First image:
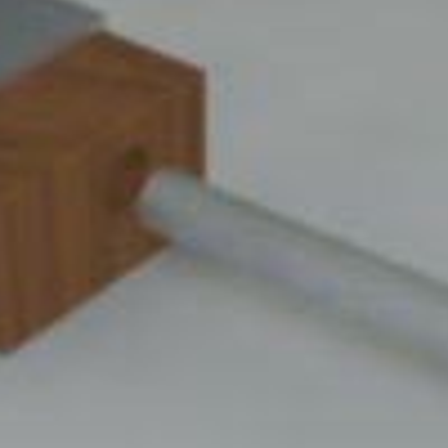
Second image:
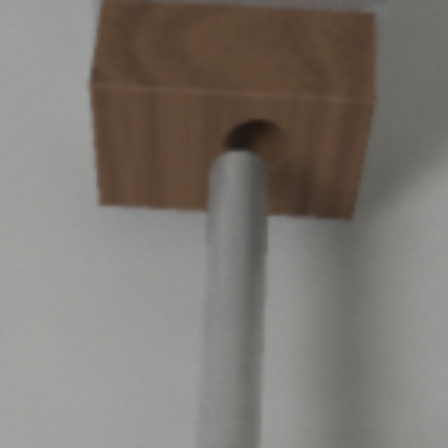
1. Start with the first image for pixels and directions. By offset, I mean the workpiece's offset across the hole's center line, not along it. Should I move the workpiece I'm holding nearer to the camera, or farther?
I should move it farther.
